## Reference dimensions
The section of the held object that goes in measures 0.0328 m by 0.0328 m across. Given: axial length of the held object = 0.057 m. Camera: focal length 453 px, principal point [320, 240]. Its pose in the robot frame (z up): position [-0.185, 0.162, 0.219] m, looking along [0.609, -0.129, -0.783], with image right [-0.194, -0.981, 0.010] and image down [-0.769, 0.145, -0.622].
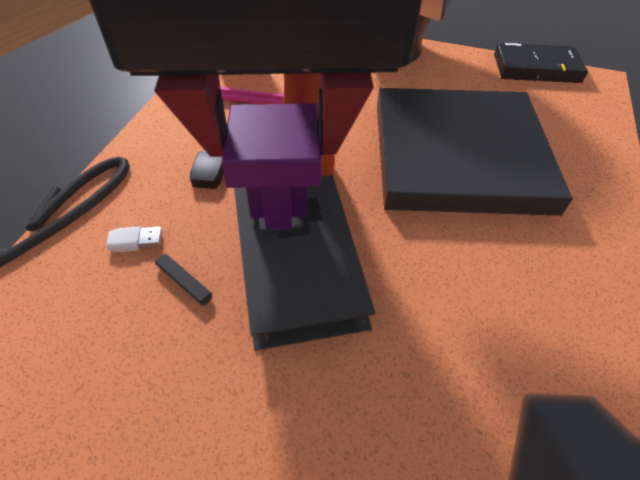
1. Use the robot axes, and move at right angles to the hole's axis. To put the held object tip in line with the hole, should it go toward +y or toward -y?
-y
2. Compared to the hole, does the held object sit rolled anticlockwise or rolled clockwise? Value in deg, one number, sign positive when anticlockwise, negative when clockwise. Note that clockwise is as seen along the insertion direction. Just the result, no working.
-9
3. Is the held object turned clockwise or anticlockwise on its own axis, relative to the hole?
clockwise
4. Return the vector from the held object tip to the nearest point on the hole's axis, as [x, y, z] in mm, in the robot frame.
[-1.8, -5.6, 0.0]
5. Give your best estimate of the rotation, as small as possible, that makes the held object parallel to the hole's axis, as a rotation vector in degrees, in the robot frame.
[0, -1, 0]
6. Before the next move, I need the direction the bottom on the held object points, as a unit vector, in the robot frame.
[-0.02, 0.00, -1.00]
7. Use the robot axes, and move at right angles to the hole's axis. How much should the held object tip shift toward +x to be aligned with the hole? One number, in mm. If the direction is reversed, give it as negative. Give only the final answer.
-1.8
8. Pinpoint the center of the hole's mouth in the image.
[289, 212]
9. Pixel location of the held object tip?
[279, 209]
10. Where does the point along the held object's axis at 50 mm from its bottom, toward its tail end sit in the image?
[273, 141]
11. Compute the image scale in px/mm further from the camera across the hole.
1.3
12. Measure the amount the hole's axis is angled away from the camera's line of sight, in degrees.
42°
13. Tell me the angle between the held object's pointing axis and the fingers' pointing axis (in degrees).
1°
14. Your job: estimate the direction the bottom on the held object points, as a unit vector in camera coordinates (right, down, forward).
[-0.01, 0.64, 0.77]
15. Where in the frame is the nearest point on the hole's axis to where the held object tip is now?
[289, 210]
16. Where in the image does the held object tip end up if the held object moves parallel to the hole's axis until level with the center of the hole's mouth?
[279, 211]
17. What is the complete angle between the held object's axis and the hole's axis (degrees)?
1°
